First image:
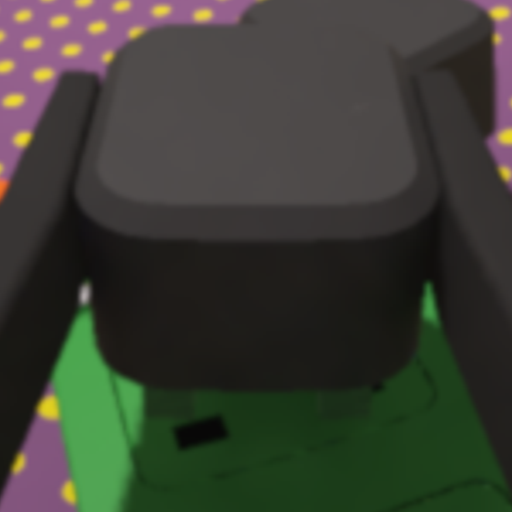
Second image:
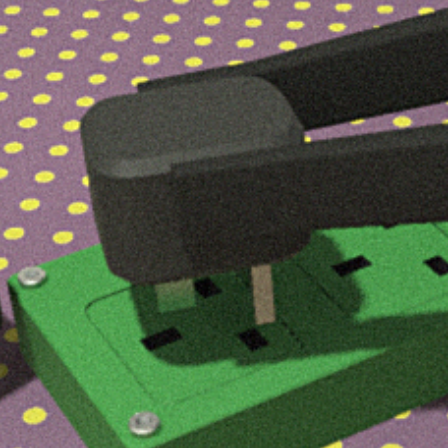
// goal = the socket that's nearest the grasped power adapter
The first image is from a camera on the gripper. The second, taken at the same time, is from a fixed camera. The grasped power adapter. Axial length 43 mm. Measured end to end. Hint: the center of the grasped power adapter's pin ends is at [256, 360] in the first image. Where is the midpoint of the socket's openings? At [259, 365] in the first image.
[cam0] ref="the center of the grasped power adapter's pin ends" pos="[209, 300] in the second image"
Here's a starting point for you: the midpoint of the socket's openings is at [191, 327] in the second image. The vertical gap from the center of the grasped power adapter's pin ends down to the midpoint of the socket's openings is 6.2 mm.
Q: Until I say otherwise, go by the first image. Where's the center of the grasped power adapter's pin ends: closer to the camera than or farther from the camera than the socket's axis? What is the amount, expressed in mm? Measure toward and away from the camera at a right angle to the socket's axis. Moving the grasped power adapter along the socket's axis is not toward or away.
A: closer, 5 mm

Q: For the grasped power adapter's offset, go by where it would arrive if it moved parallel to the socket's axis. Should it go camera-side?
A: No.

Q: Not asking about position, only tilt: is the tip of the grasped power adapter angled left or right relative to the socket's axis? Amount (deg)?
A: left, 7 deg

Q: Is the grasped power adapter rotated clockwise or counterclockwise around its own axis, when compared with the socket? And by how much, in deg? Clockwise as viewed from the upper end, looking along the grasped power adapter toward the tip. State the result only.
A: clockwise, 16 deg

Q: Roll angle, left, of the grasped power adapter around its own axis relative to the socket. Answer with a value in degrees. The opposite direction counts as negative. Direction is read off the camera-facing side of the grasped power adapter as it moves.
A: +16

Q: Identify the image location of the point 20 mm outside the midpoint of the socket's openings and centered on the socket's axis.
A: [239, 268]

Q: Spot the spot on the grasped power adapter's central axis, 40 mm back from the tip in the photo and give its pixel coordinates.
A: [256, 126]

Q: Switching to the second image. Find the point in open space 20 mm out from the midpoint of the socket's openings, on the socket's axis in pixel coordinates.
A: [184, 254]

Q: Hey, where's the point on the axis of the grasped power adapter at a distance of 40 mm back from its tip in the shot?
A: [190, 131]

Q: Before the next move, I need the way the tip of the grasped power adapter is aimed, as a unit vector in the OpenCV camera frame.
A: [0.08, 0.81, 0.59]

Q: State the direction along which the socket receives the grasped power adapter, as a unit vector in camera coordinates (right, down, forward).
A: [0.04, 0.73, 0.68]

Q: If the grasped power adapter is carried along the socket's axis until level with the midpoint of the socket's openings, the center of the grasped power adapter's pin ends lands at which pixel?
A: [211, 322]

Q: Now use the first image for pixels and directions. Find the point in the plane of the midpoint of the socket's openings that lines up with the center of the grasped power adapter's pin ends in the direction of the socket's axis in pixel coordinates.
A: [262, 388]
